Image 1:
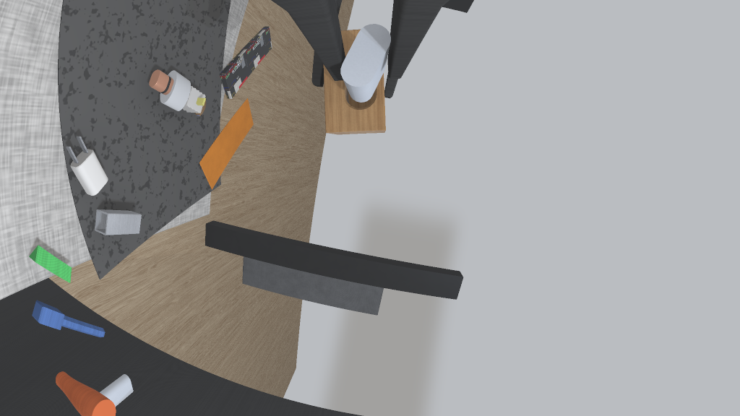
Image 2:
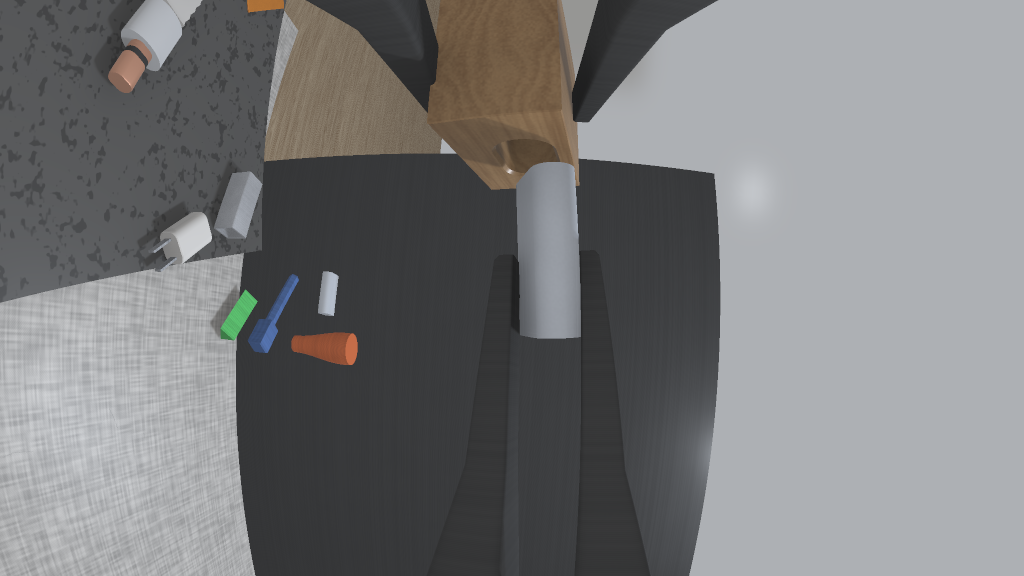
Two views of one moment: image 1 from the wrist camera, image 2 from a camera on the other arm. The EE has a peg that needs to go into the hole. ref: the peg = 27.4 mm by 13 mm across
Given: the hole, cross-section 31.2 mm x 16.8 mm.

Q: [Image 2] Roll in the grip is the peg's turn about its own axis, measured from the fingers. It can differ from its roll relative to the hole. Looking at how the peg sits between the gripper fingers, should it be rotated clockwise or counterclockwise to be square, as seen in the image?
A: Counterclockwise
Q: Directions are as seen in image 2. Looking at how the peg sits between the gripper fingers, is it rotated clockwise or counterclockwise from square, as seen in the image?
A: Clockwise
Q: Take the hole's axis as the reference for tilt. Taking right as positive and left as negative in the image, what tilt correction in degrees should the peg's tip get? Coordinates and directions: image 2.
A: 2°
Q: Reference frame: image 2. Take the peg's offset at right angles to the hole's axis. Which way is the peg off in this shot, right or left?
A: It's off to the right.
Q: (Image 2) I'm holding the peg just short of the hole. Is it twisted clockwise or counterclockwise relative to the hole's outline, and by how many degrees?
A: Clockwise, 27 degrees.
